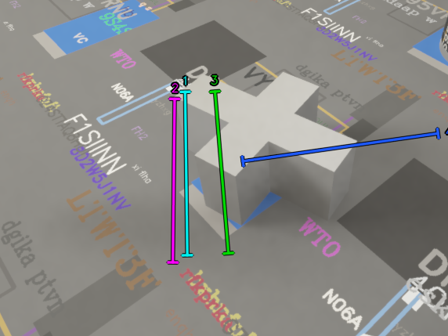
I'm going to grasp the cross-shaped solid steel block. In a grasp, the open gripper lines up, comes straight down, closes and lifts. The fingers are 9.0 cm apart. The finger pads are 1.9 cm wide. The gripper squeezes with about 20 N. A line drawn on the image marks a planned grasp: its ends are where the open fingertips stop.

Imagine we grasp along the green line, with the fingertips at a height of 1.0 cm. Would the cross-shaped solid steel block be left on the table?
No
